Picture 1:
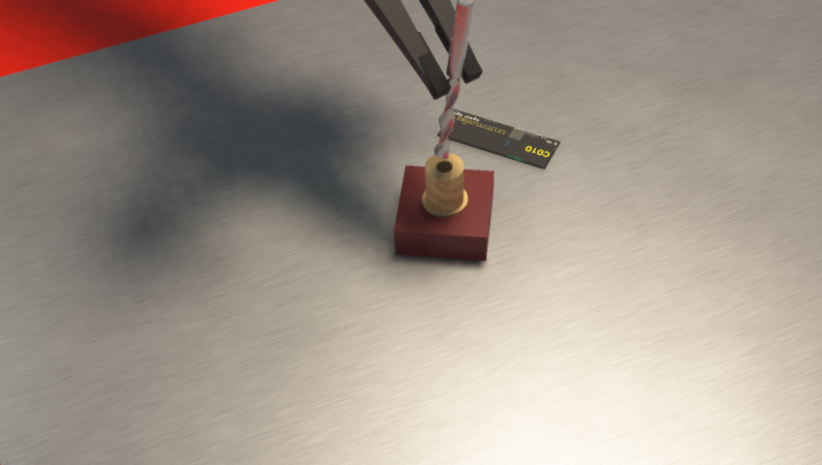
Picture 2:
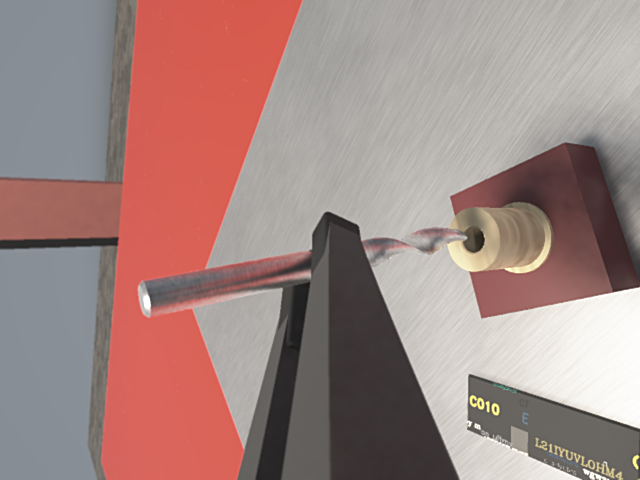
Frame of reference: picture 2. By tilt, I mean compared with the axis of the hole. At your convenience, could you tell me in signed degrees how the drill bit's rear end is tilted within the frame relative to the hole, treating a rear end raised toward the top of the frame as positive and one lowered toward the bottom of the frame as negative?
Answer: -7.0°
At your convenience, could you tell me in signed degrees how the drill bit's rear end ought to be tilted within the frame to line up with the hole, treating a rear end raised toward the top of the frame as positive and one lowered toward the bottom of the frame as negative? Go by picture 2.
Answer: +7.0°
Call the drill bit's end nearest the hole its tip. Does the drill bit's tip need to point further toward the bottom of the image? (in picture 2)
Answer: Yes
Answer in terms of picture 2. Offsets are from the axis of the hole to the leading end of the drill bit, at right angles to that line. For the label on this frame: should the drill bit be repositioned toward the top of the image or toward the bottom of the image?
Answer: Bottom
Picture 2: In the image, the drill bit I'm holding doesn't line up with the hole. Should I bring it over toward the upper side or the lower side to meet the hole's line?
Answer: lower
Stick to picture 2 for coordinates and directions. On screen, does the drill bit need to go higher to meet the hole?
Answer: No
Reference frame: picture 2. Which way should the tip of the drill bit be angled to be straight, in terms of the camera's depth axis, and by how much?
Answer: Away from the camera, 5.7°
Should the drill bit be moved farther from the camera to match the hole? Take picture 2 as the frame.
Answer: Yes
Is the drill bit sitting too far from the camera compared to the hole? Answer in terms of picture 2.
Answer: No
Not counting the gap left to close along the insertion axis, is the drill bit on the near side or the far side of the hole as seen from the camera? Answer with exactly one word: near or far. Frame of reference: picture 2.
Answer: near
